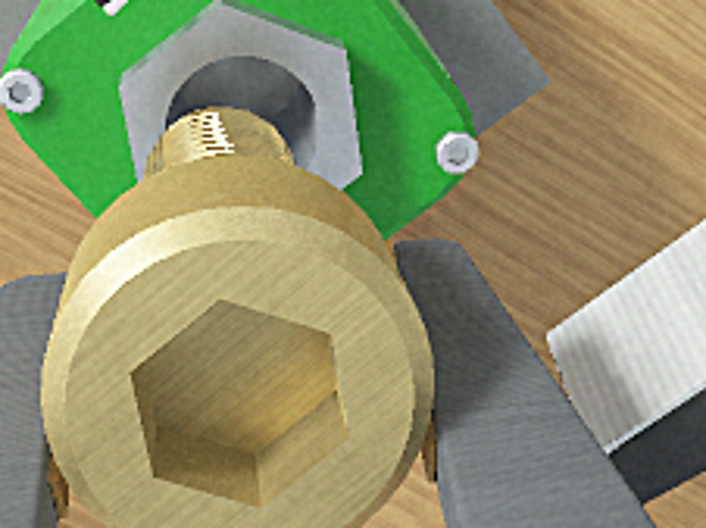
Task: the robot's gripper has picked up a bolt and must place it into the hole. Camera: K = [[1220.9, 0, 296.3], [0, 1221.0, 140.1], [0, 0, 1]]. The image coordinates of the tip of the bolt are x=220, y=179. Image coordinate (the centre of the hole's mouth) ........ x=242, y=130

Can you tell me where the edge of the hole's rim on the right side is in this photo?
x=319, y=127

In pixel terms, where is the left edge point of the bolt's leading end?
x=150, y=182

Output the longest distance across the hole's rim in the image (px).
154 px

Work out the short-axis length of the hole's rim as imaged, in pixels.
145 px

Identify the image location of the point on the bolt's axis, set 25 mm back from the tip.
x=226, y=241

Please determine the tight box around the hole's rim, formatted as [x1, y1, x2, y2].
[165, 56, 319, 202]

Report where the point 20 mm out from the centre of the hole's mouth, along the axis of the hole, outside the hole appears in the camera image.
x=246, y=183

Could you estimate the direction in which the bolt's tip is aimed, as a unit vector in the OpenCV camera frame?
[-0.08, -0.24, 0.97]

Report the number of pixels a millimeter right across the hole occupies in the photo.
7.4

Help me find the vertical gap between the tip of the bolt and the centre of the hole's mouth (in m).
0.0100 m

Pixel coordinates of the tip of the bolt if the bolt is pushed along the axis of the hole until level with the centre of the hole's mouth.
x=220, y=153

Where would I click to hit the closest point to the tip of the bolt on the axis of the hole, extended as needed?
x=244, y=155

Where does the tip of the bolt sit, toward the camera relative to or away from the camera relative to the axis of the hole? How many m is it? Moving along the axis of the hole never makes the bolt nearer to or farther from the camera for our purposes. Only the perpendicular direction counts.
Away, 0.0032 m

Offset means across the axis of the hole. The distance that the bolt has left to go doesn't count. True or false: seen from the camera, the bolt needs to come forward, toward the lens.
True

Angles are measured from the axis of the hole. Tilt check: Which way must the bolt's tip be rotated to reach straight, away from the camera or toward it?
The tip must be rotated 5.2° toward the camera.

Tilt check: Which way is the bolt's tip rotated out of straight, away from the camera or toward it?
The tip is rotated 5.2° away from the camera.

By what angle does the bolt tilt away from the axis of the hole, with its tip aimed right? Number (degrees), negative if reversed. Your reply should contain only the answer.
-1.4
